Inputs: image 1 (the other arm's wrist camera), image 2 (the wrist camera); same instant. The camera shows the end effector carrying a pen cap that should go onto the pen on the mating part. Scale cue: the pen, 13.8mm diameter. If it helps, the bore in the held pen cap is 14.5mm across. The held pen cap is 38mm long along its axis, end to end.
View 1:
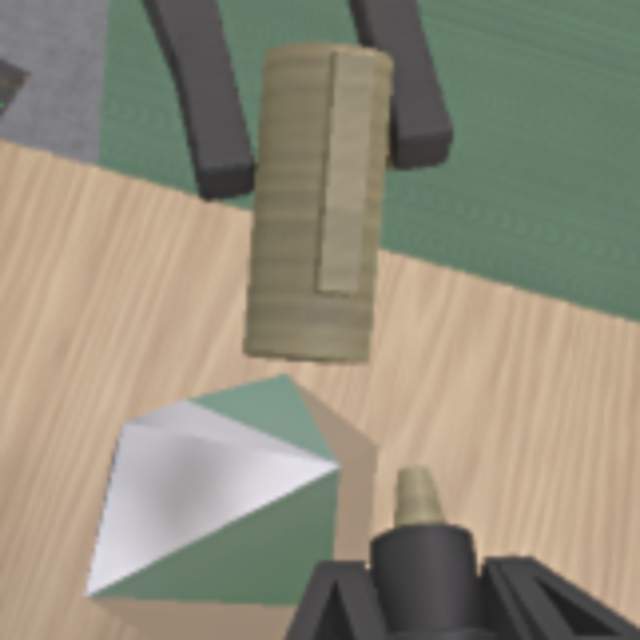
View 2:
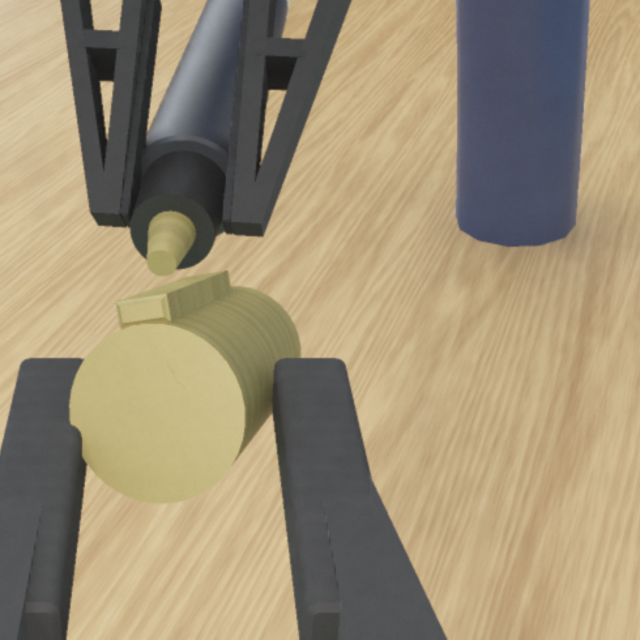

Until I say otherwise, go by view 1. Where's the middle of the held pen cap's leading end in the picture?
(305,359)
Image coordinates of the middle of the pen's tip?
(414,472)
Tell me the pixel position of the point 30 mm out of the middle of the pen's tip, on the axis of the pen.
(393,260)
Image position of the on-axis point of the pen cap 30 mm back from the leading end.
(323,123)
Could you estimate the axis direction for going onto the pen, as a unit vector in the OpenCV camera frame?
[0.03, 0.92, -0.39]
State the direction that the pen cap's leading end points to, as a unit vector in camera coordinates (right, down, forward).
[-0.07, 1.00, 0.04]
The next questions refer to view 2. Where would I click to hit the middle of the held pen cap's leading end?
(235,351)
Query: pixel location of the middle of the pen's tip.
(161,263)
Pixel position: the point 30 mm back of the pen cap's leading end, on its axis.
(177,397)
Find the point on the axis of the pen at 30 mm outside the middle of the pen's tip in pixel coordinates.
(117,394)
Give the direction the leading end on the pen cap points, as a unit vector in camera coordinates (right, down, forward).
[0.24, -0.06, 0.97]
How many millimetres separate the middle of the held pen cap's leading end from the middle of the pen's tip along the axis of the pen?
16.8 mm
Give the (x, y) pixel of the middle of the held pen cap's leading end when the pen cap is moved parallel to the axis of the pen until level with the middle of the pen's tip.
(249,281)
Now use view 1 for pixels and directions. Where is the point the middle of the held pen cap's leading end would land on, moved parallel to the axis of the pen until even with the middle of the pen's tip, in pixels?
(314,481)
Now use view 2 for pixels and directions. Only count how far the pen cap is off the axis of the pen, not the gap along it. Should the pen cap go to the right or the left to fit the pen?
It should go to the left.
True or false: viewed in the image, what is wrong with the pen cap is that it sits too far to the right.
True
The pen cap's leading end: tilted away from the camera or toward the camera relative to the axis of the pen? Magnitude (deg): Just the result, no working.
Away, 23.8°
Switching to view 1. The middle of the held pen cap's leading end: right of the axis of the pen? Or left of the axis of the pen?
Left
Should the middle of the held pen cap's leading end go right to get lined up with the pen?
Yes
